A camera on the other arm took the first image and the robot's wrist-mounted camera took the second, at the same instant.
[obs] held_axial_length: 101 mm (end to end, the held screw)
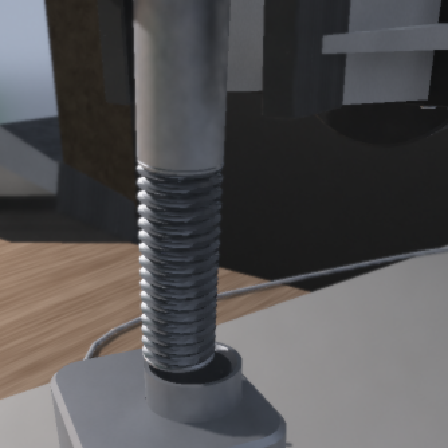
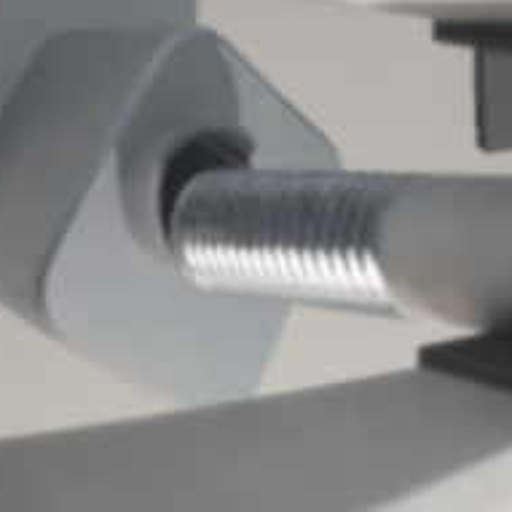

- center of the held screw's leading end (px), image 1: [178, 353]
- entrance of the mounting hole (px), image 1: [193, 361]
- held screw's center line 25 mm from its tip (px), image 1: [179, 268]
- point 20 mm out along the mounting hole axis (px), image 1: [190, 291]
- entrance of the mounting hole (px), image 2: [214, 199]
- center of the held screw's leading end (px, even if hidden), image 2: [216, 229]
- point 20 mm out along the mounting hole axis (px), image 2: [280, 214]
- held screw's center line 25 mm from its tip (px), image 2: [305, 237]
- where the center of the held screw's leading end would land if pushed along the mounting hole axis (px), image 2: [214, 228]
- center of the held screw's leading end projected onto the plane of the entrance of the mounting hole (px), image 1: [178, 356]
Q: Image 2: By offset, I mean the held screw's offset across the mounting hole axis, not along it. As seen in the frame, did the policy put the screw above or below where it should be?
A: Below
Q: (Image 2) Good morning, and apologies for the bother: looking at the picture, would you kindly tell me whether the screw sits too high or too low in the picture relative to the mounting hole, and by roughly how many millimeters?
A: Too low, by 4.6 mm
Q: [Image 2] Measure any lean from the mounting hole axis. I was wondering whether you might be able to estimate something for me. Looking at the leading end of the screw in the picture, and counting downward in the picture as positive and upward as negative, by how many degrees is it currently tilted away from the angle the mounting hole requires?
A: +5°
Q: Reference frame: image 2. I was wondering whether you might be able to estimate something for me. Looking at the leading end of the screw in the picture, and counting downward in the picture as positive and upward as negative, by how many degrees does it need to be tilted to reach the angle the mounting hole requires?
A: -5°
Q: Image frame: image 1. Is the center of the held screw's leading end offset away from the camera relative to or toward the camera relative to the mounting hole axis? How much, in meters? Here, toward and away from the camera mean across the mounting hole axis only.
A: 0.0029 m away
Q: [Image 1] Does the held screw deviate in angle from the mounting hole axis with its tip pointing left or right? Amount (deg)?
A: 3° left
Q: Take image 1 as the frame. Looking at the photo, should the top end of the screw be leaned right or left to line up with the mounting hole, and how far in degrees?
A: Left, 3°
